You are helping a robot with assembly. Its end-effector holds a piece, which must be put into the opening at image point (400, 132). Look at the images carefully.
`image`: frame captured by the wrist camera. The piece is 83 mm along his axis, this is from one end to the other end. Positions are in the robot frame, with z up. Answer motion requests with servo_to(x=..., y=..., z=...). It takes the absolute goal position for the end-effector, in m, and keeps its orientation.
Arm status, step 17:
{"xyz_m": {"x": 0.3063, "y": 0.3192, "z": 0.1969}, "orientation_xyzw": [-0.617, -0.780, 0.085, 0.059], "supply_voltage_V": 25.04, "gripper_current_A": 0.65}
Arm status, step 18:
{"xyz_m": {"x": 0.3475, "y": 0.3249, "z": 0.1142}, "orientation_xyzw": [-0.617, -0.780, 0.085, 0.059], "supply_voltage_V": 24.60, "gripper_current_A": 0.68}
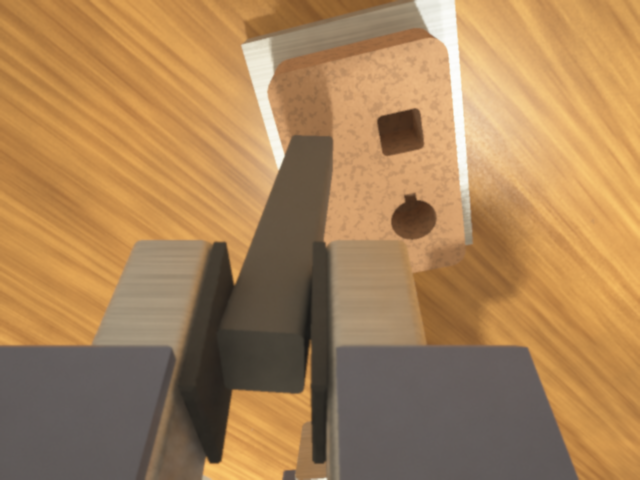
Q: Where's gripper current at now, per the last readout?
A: 0.68 A

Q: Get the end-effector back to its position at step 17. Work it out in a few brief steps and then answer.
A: Now at {"x": 0.3475, "y": 0.3249, "z": 0.1142}
Move by {"x": -0.0412, "y": -0.0057, "z": 0.0827}
x: 0.3475 - 0.0412 = 0.3063
y: 0.3249 - 0.0057 = 0.3192
z: 0.1142 + 0.0827 = 0.1969
Final answer: servo_to(x=0.3063, y=0.3192, z=0.1969)
